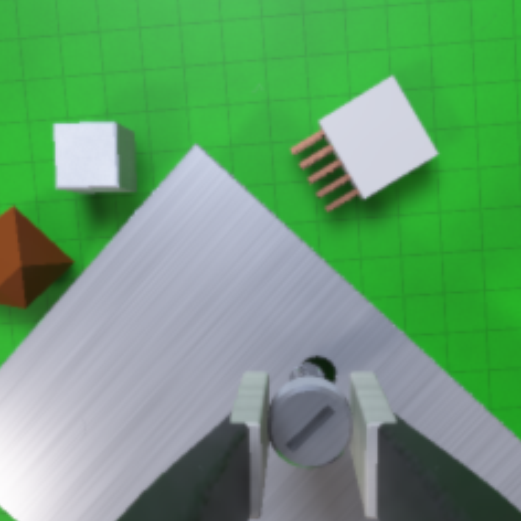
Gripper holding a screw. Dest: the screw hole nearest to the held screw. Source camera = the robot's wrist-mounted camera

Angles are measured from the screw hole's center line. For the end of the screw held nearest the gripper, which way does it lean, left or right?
right

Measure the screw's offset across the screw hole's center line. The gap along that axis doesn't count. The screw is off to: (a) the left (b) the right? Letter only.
a

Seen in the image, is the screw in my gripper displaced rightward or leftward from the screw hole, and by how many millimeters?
Leftward, 2.7 mm

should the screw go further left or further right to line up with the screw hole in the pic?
further right

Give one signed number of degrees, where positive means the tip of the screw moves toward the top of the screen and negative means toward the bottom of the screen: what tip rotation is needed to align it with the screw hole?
-2.5
